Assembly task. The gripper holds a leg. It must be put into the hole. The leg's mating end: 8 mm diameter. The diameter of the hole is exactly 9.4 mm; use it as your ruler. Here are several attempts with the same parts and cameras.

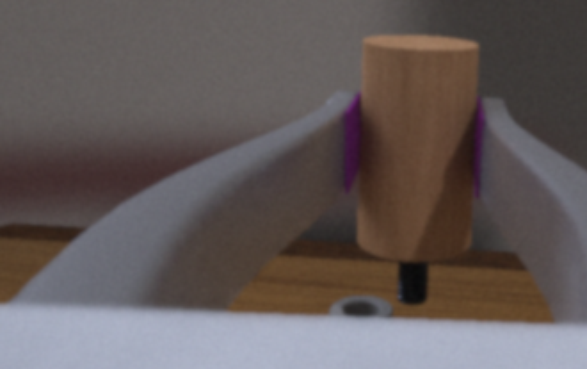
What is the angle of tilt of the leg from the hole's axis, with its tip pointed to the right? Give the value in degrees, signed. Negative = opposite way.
0
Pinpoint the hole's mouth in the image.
(361, 308)
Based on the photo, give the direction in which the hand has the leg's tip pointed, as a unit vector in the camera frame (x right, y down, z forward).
[-0.05, 0.96, 0.27]

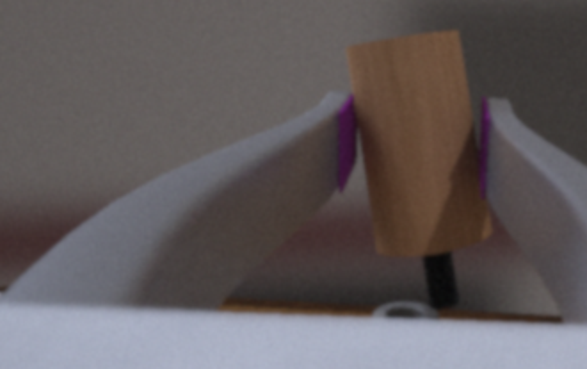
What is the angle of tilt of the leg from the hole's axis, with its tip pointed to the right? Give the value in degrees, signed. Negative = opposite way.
11
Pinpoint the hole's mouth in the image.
(406, 313)
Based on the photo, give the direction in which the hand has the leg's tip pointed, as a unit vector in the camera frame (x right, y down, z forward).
[0.15, 0.98, 0.13]

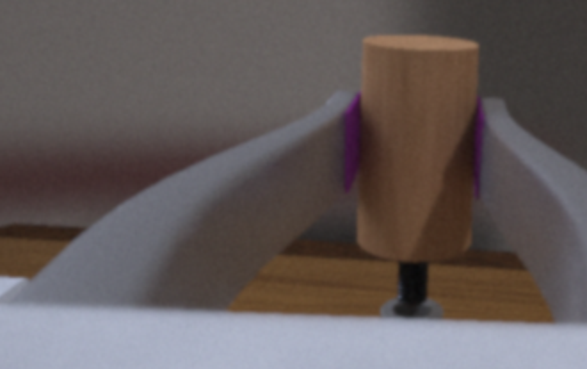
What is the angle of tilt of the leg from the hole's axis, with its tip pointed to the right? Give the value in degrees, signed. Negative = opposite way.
0
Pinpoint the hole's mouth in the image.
(412, 309)
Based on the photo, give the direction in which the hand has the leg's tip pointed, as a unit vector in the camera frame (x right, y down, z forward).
[-0.05, 0.96, 0.27]

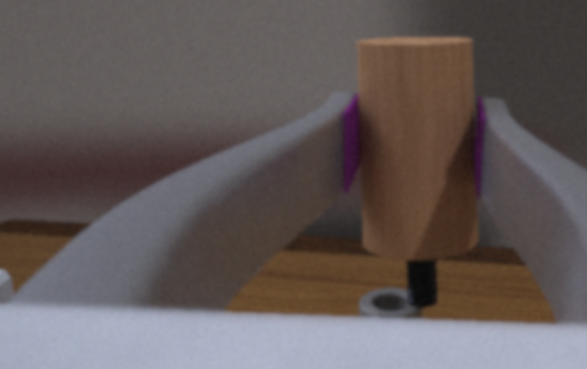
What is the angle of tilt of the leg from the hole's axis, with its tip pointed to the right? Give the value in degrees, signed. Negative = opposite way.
4
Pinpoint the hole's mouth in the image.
(391, 301)
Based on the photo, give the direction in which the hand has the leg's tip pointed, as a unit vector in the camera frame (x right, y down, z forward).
[0.01, 0.97, 0.23]

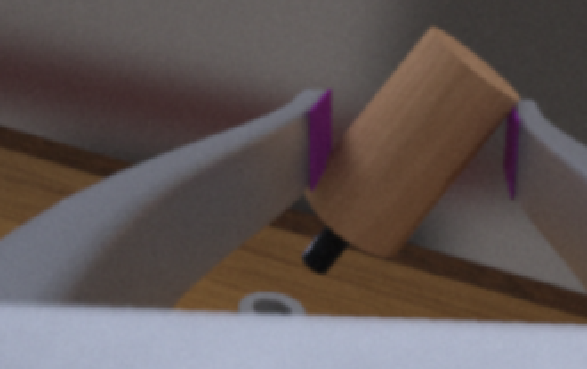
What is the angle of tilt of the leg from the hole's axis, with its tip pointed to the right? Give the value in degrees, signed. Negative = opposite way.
-22
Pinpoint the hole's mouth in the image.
(273, 308)
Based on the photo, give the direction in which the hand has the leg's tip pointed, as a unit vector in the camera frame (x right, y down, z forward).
[-0.63, 0.75, 0.22]

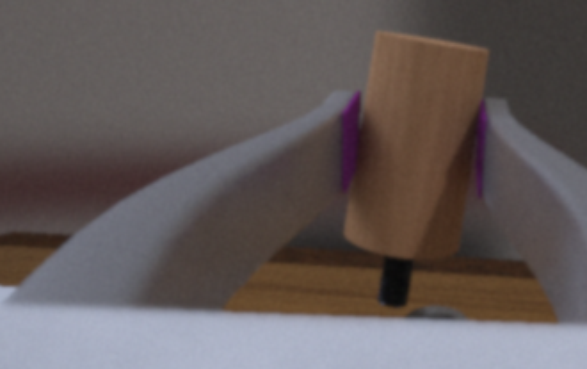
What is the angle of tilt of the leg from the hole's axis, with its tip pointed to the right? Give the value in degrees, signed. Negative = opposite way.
-7
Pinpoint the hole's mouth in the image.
(436, 319)
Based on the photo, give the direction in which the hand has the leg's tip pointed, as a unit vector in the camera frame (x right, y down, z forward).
[-0.17, 0.97, 0.18]
